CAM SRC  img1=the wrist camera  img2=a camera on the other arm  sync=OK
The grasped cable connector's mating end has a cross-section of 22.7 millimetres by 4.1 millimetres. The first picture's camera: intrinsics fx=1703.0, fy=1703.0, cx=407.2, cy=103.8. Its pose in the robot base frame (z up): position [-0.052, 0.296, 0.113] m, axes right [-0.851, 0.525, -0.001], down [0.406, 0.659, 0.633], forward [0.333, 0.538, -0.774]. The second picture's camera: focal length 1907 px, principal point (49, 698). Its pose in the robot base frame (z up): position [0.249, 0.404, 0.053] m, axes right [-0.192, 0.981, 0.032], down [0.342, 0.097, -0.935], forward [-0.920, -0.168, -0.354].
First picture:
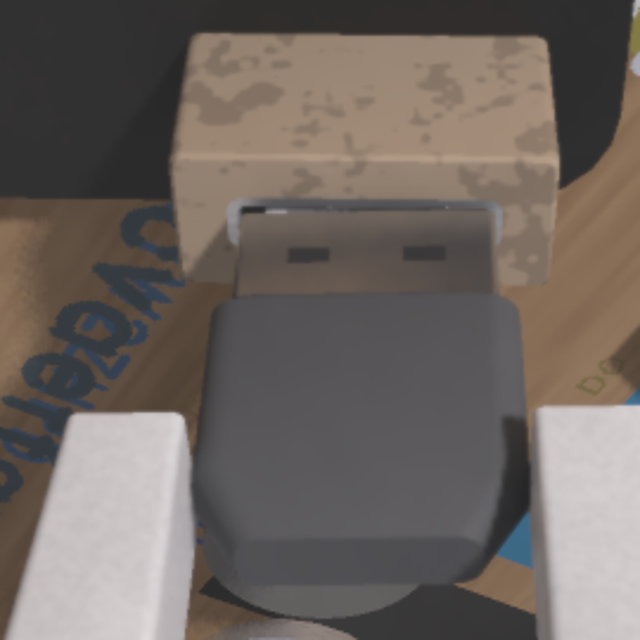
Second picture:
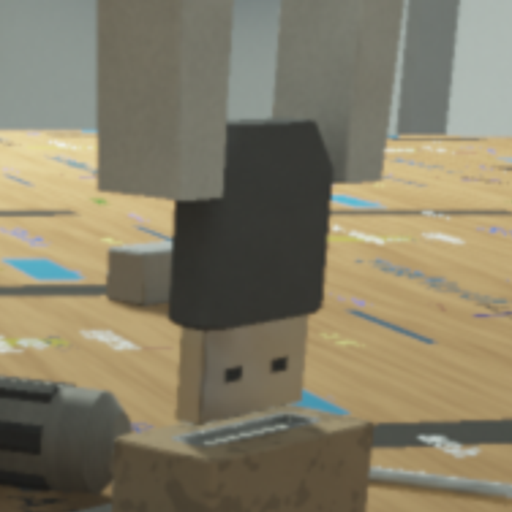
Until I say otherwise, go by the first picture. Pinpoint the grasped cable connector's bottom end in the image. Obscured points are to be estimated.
(368, 226)
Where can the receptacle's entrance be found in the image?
(364, 224)
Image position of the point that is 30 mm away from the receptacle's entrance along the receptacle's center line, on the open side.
(356, 490)
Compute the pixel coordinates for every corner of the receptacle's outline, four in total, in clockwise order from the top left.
(237, 205), (491, 208), (489, 243), (239, 240)
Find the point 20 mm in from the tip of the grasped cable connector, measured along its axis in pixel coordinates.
(363, 396)
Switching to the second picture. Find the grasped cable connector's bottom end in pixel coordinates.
(240, 411)
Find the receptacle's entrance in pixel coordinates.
(247, 429)
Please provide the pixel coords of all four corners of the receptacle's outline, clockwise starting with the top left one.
(176, 438), (288, 414), (315, 419), (204, 445)
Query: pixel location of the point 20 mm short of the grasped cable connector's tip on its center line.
(251, 253)
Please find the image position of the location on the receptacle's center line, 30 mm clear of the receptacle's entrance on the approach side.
(264, 188)
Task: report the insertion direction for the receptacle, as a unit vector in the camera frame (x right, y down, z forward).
[-0.03, 0.93, 0.35]
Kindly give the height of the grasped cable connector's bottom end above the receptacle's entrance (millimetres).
2
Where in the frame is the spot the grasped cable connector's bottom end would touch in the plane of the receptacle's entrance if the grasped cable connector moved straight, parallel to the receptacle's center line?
(239, 426)
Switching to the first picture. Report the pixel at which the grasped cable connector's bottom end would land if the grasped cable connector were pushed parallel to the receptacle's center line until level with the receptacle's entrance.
(369, 211)
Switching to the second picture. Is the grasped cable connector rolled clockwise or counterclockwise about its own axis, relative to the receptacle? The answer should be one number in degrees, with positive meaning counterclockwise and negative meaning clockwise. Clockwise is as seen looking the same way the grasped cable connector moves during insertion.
2
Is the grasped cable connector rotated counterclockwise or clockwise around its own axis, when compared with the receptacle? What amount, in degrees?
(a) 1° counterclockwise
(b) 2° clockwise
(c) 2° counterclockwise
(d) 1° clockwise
c
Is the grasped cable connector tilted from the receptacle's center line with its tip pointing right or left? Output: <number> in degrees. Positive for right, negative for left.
0
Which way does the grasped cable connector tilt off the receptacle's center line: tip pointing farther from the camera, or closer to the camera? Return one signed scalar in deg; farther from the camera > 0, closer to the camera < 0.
0
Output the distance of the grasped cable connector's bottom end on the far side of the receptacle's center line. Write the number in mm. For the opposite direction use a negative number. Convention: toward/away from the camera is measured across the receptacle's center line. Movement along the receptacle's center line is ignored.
1
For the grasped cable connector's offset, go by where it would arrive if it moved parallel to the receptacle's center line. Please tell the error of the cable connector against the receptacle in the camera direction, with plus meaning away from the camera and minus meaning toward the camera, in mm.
+1 mm
